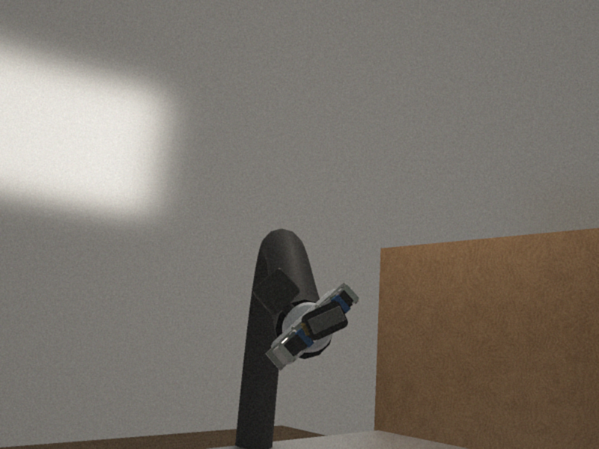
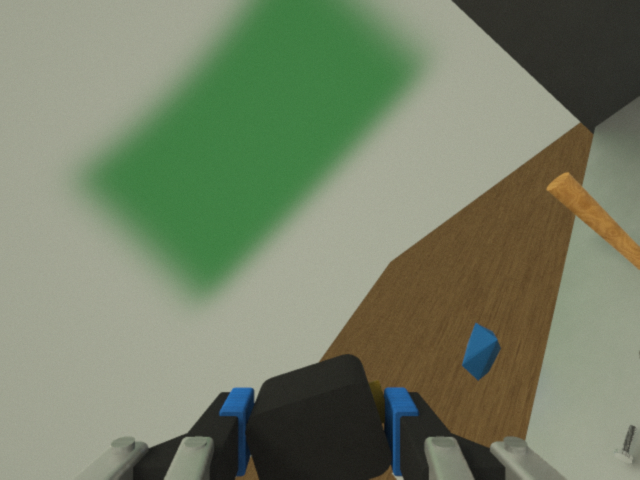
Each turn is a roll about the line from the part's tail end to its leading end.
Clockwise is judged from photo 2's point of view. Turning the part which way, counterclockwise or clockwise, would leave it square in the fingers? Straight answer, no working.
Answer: Clockwise

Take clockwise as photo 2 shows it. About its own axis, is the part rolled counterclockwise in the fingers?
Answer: Yes

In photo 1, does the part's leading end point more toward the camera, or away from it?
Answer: Toward

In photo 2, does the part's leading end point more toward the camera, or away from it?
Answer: Away
